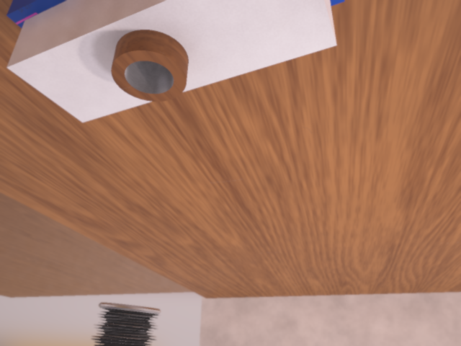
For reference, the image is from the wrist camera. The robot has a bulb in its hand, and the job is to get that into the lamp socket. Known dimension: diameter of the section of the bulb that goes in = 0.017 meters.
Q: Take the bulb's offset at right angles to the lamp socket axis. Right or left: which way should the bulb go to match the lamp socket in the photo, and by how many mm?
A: Left, 4.2 mm

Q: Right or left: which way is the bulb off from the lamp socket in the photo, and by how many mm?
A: Right, 4.2 mm

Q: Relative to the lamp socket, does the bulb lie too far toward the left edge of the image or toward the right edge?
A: It lies too far toward the right edge.

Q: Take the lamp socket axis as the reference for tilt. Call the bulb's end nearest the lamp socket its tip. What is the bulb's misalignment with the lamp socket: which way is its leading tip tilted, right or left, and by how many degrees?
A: Right, 3 degrees

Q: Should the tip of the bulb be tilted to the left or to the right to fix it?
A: The tip should be tilted to the left.

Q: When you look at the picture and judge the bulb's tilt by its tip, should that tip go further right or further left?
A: The tip should go further left.

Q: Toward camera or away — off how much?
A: 1.2 mm toward the camera.

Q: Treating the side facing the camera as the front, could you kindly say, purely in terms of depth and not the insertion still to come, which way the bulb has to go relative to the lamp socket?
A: Toward the back

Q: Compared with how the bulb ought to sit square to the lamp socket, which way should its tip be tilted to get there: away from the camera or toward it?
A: Away from the camera

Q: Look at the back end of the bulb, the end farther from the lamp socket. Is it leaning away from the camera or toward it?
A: Away
